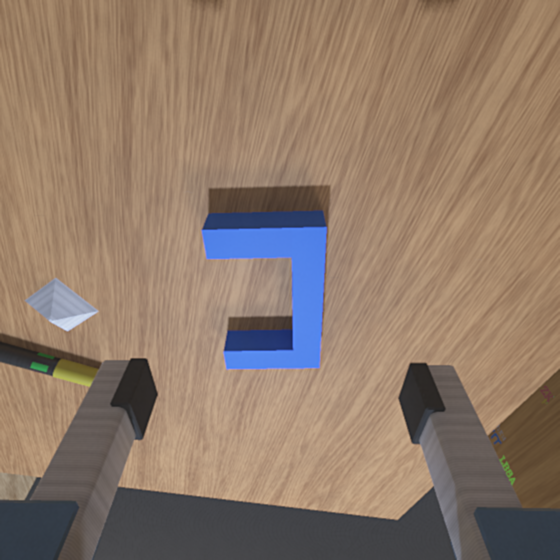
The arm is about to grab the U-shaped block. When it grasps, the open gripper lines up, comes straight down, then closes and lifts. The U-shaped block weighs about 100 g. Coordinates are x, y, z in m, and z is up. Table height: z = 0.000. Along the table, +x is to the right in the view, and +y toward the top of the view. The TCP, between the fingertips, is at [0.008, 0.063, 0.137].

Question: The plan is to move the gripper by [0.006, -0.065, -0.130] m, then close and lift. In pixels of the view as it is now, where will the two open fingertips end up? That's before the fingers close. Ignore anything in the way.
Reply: [231, 291] and [345, 293]

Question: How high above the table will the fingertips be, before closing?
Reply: 0.007 m

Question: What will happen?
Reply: It's held firmly, and lifts cleanly.

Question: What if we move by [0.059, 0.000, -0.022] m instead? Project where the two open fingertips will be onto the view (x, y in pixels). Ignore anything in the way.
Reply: [322, 332] and [540, 335]

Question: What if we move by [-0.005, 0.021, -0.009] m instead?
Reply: [133, 312] and [394, 316]
